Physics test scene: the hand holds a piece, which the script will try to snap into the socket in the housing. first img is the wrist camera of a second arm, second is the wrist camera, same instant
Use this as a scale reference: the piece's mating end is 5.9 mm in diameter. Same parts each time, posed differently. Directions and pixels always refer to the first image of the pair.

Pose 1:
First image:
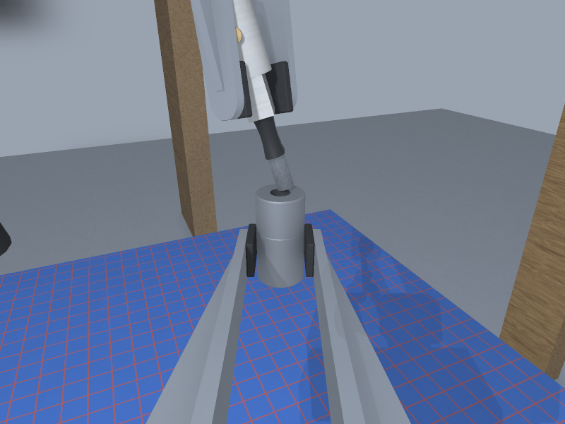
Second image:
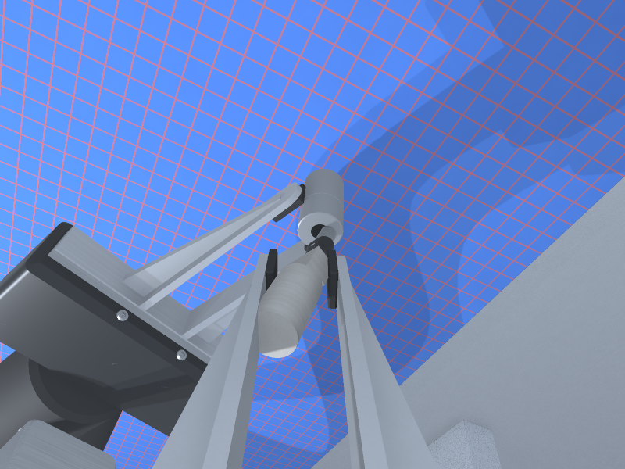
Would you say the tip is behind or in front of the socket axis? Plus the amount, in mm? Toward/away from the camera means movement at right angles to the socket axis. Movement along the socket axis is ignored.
Behind, 2 mm
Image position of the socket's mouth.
(280, 192)
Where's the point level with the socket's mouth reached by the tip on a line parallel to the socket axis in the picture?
(285, 189)
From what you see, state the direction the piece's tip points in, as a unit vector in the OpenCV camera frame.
[0.29, 0.86, 0.42]

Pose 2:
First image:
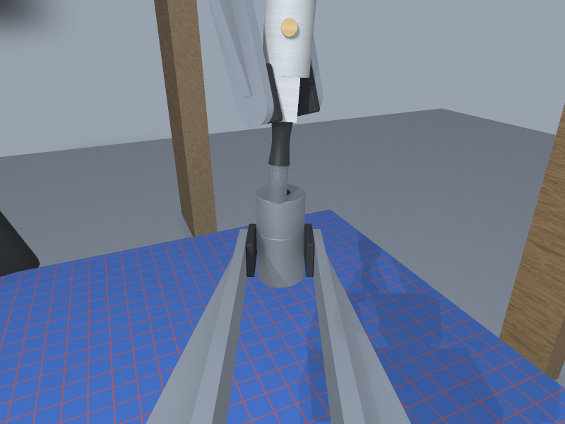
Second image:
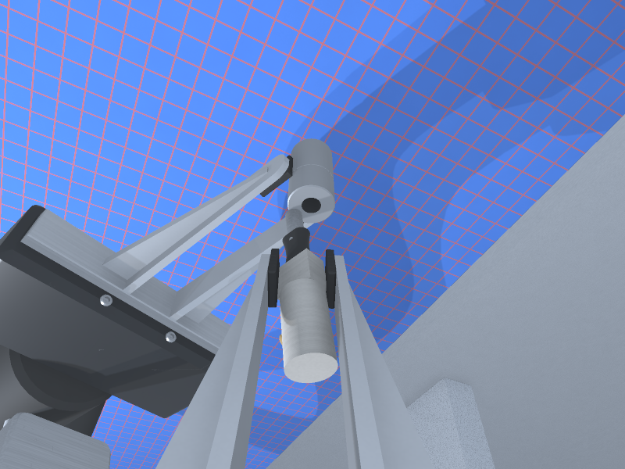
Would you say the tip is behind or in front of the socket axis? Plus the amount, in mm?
In front, 7 mm
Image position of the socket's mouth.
(280, 192)
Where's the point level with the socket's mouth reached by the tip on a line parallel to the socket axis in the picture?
(276, 201)
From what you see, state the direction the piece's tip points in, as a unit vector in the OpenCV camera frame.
[-0.07, 0.93, 0.35]

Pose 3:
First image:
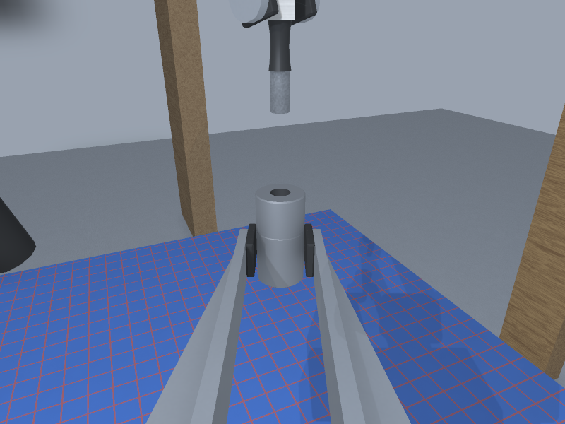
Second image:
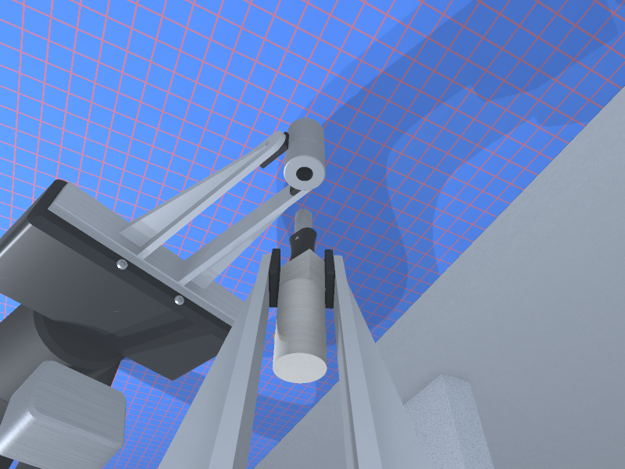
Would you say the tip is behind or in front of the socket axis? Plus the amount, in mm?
0 mm
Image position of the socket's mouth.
(280, 192)
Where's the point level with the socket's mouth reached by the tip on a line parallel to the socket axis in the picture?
(280, 192)
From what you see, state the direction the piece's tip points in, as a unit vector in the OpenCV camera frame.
[0.00, 0.91, 0.42]

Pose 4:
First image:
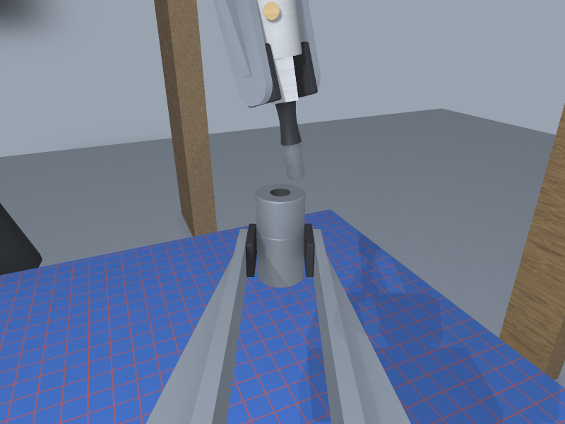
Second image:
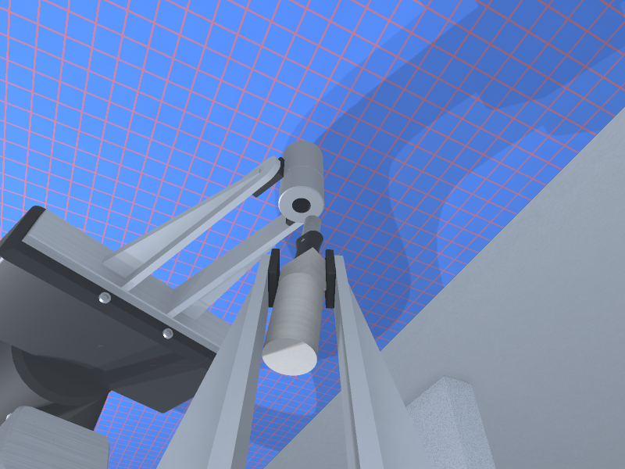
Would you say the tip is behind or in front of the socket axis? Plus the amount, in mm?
Behind, 1 mm
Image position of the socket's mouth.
(280, 192)
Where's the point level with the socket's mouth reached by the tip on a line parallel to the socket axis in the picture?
(296, 191)
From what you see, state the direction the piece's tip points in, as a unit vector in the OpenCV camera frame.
[0.15, 0.90, 0.41]

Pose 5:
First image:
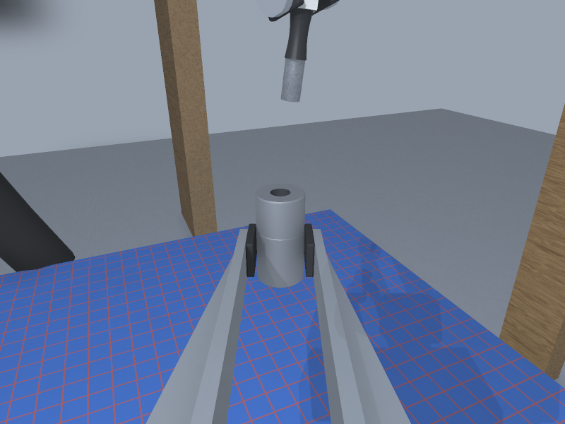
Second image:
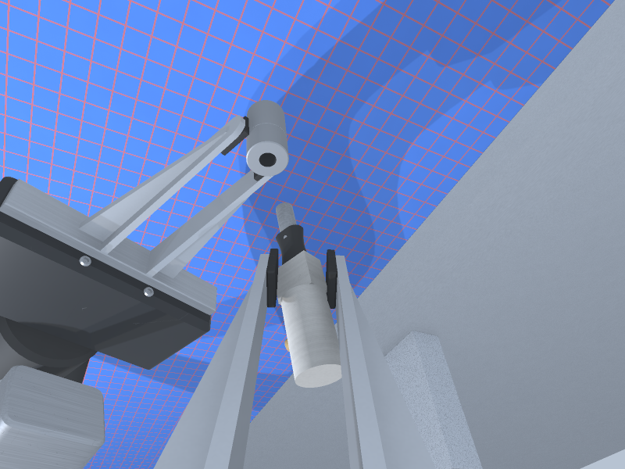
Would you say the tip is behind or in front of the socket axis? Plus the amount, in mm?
Behind, 4 mm
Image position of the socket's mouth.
(280, 192)
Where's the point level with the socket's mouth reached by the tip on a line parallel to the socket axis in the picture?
(289, 188)
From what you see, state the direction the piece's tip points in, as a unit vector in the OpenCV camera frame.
[-0.12, 0.91, 0.39]

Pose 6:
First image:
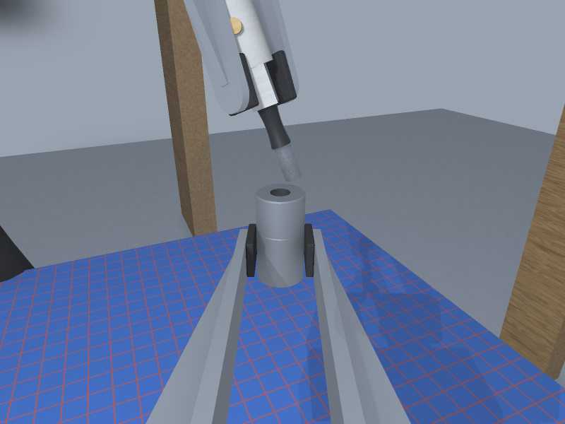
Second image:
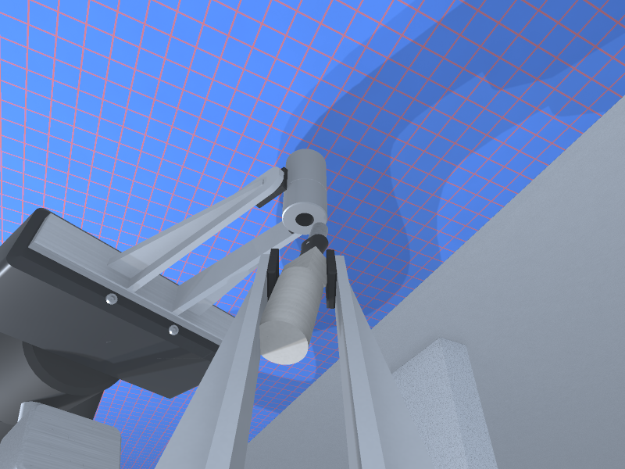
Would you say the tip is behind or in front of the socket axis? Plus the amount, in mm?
Behind, 4 mm
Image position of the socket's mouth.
(280, 192)
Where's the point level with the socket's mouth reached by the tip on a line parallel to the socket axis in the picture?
(293, 188)
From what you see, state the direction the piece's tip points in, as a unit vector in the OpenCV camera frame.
[0.35, 0.88, 0.32]
